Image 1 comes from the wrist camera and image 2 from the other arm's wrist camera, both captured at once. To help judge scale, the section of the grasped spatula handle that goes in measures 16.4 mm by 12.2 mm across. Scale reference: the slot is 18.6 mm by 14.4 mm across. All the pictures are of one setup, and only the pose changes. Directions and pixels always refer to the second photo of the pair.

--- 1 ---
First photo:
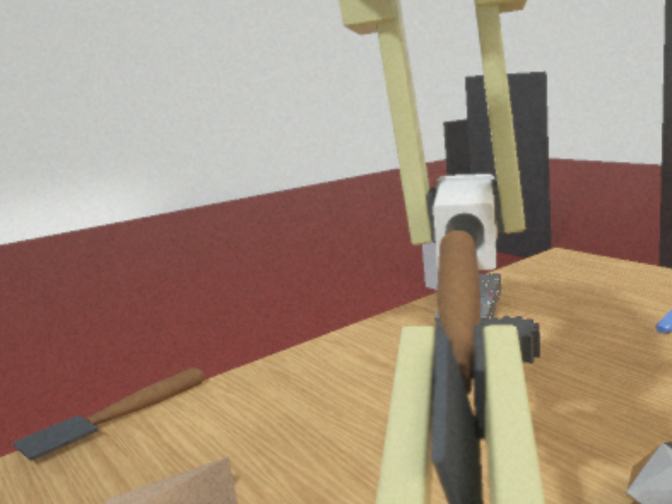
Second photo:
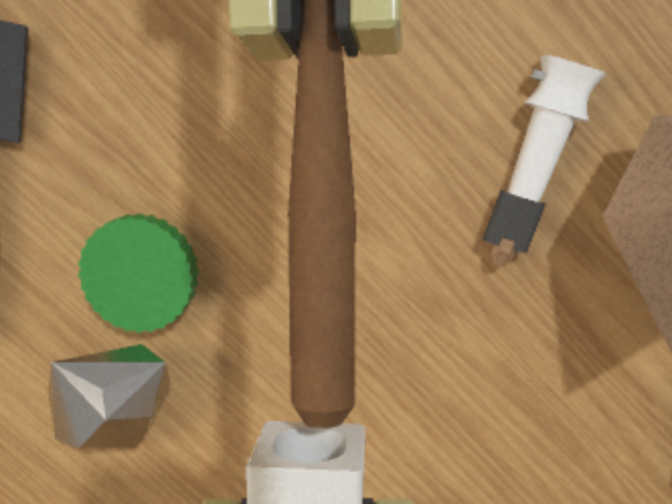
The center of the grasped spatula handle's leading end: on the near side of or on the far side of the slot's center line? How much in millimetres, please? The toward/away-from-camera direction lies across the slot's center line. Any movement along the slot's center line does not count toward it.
2 mm to the far side

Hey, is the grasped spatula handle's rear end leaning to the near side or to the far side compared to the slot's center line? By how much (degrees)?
6 deg to the far side

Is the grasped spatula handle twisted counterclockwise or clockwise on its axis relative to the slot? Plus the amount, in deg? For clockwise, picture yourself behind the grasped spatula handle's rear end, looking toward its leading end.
12 deg counterclockwise

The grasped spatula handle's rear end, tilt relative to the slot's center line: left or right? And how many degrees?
1 deg left

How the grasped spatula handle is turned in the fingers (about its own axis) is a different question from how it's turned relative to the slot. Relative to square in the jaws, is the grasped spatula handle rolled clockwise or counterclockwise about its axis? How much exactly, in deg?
15 deg counterclockwise

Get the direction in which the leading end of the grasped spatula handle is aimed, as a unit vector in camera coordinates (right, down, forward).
[0.01, 0.98, 0.21]

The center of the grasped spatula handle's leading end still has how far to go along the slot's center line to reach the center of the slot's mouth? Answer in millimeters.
4 mm

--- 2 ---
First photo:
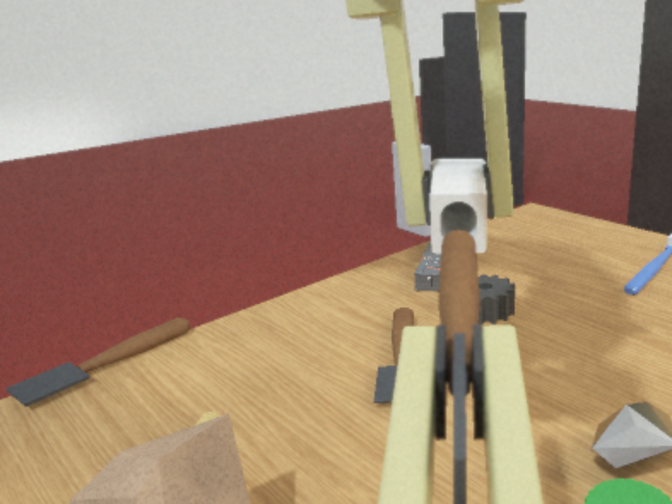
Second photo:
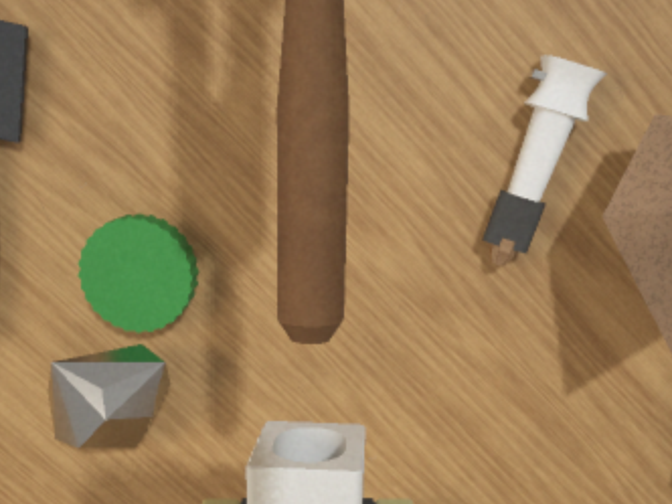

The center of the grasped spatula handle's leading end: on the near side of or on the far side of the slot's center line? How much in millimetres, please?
0 mm

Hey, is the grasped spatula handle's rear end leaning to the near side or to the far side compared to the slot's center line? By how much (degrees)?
0 deg

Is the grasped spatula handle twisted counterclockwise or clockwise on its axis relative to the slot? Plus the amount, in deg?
0 deg

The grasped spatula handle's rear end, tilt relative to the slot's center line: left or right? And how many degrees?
0 deg

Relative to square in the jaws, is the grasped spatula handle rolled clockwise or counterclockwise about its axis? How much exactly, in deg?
0 deg

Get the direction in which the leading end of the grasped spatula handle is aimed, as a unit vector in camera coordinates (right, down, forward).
[-0.01, 0.95, 0.31]

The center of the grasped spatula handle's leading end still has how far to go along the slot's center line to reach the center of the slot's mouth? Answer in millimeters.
21 mm

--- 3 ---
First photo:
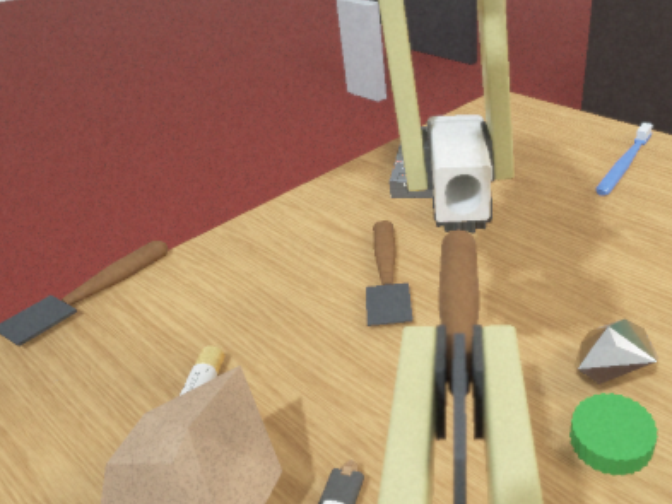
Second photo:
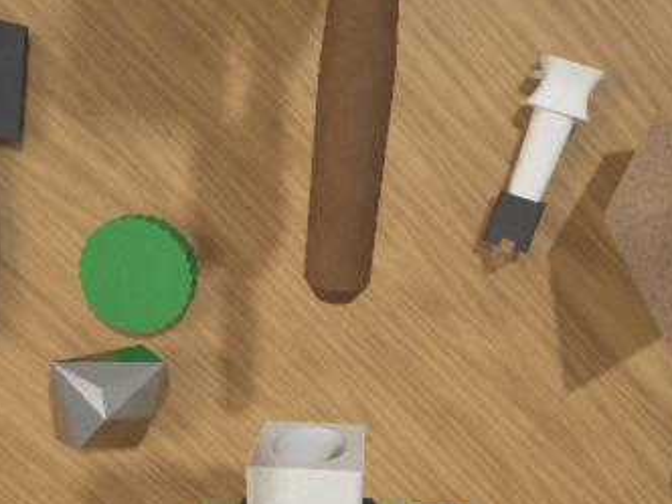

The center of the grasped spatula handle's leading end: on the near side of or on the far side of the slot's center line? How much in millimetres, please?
3 mm to the far side

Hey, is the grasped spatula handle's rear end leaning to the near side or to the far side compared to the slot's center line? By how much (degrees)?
14 deg to the near side

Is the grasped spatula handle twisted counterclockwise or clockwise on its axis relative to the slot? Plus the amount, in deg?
0 deg

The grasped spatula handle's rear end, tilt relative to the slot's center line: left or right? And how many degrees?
4 deg right

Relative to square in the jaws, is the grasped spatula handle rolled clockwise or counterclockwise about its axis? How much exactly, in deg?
0 deg

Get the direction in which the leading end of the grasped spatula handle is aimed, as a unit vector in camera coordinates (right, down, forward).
[-0.07, 0.85, 0.53]

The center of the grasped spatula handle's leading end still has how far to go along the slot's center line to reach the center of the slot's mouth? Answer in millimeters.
29 mm

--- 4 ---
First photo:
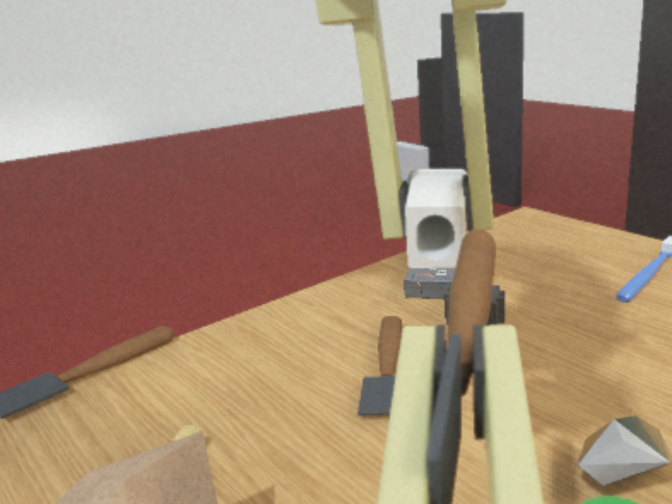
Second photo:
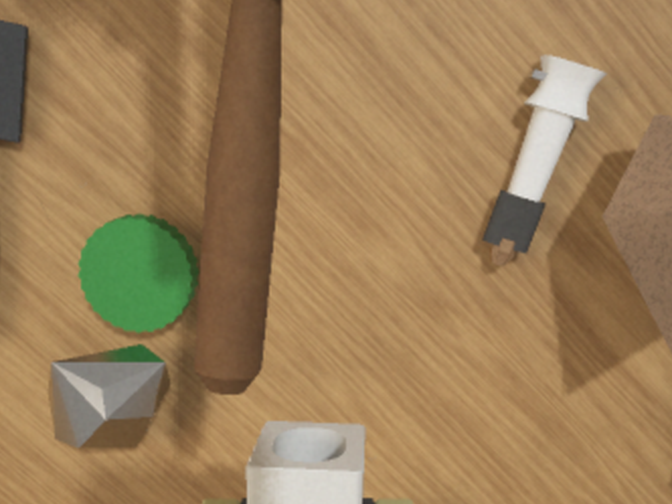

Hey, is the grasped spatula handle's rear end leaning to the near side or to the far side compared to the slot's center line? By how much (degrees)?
1 deg to the near side

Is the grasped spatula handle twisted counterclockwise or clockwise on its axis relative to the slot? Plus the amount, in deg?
0 deg

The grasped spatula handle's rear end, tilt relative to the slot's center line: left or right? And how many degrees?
6 deg right

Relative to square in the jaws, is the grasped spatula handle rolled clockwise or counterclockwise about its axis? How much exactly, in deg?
0 deg

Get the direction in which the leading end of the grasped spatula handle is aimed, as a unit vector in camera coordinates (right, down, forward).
[-0.11, 0.94, 0.31]

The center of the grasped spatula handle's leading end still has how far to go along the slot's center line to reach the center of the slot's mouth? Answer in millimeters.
12 mm

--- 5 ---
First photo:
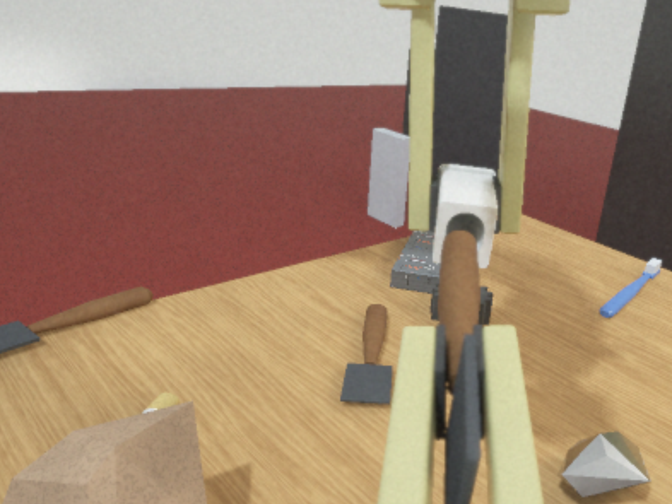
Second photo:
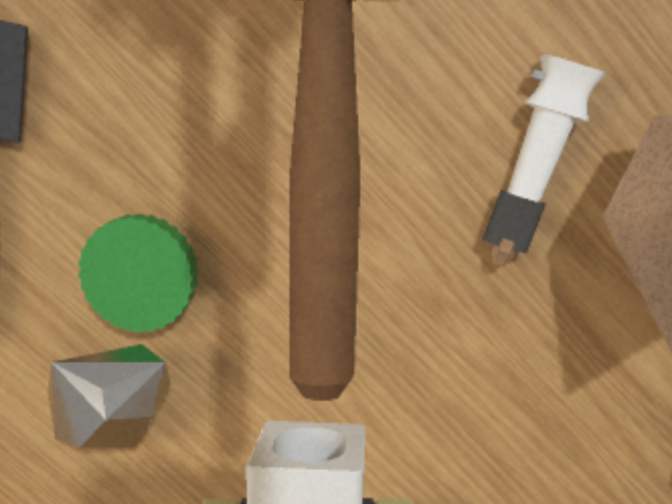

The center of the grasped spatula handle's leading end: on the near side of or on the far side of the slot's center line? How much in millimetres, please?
0 mm

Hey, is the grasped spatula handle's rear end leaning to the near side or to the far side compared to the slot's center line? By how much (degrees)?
0 deg

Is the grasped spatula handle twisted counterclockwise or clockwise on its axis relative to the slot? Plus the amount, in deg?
1 deg clockwise

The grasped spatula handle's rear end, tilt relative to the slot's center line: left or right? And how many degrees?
0 deg

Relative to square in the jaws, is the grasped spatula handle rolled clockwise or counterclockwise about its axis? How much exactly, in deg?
9 deg clockwise

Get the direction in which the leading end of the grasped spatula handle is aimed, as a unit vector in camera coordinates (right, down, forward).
[-0.01, 0.95, 0.32]

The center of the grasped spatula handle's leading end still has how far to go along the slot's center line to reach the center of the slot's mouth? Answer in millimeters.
11 mm
